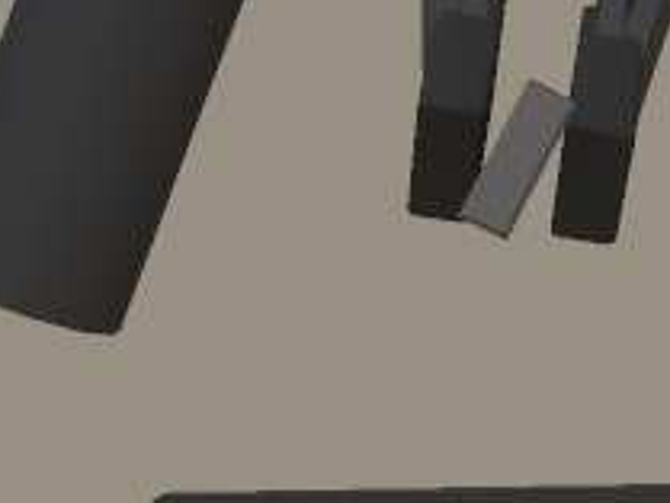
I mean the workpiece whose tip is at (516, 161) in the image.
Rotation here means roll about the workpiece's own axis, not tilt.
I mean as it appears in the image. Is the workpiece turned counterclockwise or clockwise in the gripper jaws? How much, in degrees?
Clockwise, 19 degrees

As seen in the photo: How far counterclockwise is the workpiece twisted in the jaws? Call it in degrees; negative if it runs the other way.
-19
